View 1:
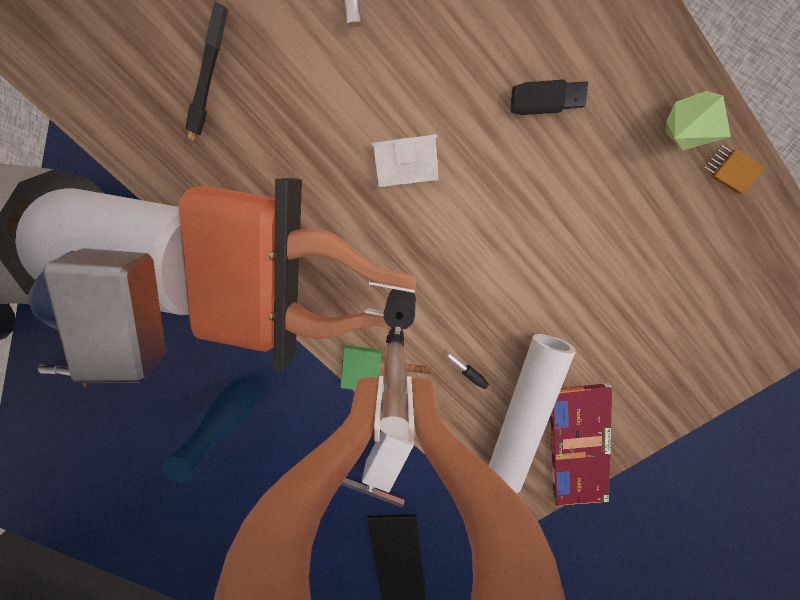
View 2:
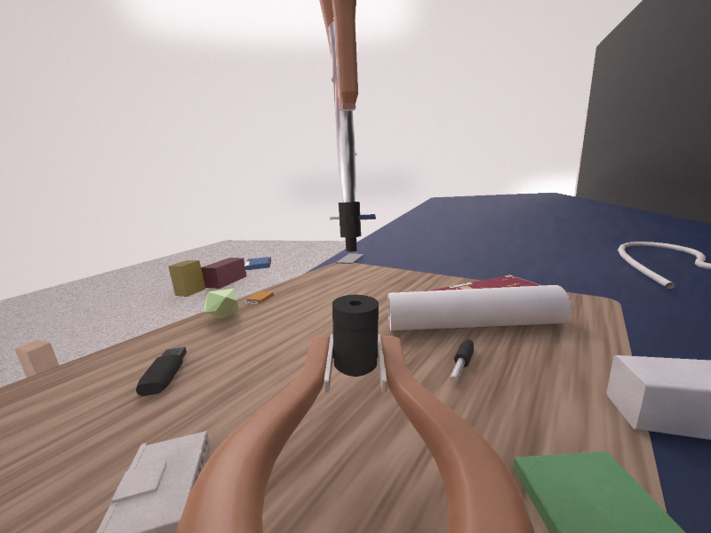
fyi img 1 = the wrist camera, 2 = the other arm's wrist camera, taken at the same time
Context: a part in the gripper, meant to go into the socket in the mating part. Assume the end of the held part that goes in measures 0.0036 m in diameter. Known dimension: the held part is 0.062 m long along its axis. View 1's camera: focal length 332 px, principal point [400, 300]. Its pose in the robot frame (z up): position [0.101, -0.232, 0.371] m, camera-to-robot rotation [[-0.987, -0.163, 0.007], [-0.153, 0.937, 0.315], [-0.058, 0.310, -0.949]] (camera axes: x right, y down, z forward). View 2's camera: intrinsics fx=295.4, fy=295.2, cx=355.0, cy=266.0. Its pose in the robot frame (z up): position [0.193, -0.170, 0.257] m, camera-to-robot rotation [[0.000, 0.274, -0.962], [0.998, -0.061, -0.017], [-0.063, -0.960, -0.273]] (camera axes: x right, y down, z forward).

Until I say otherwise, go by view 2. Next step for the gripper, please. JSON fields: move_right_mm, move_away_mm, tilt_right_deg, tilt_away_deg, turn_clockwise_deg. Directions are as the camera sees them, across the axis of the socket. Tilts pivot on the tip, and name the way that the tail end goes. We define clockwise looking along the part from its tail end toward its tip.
{"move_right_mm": 1.2, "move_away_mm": 0.2, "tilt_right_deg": 3, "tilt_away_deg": -4, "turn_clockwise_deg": 0}
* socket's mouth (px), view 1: [399, 315]
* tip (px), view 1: [396, 330]
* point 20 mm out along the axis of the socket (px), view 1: [395, 334]
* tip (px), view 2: [351, 250]
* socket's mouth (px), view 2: [355, 303]
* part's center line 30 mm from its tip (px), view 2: [346, 151]
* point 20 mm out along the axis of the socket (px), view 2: [355, 244]
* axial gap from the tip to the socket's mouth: 18.0 mm
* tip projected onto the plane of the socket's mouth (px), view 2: [351, 303]
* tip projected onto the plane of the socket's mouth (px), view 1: [399, 313]

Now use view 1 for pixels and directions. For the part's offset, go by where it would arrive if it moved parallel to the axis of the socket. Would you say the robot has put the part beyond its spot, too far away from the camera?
No

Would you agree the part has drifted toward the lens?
Yes
